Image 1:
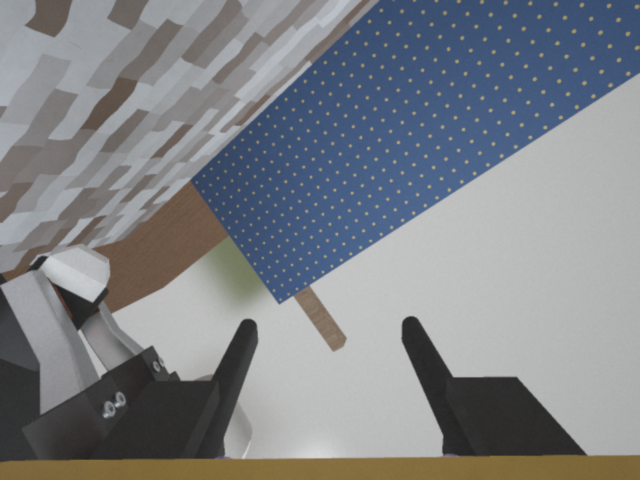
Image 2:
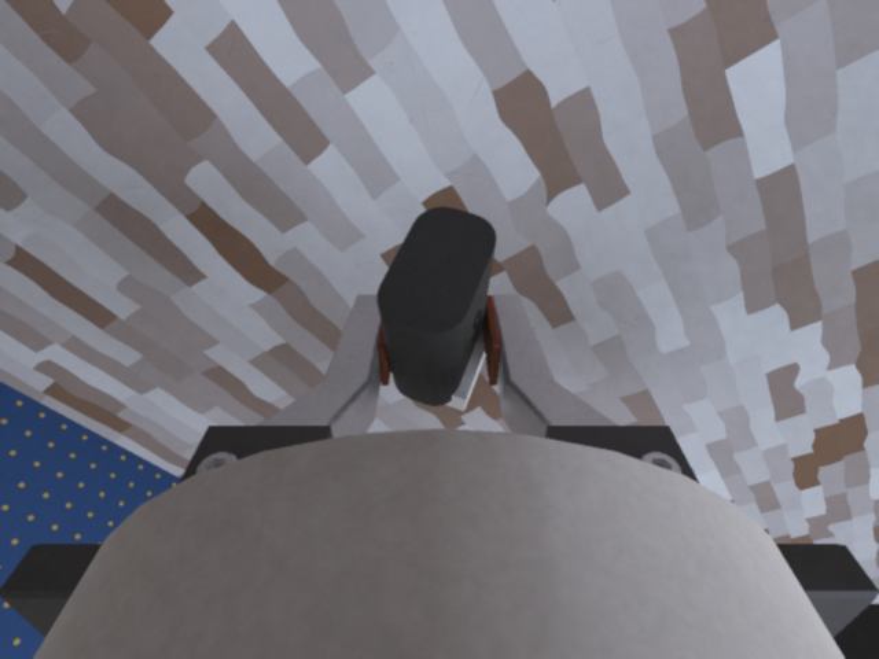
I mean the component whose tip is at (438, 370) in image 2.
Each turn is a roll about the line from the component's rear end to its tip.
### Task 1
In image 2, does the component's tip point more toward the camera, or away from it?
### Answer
away
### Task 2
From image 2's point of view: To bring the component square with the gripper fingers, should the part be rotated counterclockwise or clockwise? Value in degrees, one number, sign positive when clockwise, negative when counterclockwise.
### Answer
-21.2
